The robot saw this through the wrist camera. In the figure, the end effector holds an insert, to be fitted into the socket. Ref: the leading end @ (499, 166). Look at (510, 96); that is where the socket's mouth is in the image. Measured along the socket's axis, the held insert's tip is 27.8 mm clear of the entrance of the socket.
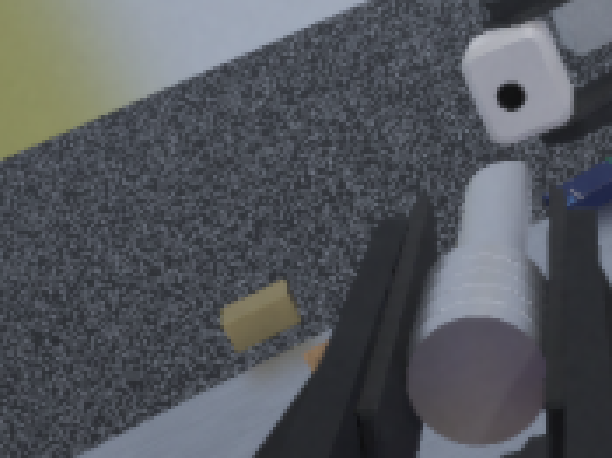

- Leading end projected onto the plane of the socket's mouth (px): (510, 122)

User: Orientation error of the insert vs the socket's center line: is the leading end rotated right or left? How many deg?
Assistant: 2 deg left

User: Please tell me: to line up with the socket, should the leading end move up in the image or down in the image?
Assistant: Up

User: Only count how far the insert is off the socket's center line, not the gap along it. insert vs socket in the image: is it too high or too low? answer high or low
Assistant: low

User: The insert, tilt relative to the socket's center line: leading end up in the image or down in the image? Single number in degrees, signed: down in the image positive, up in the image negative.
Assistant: -1

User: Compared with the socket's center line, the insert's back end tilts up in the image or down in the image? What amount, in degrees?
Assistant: 1 deg down
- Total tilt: 2 deg
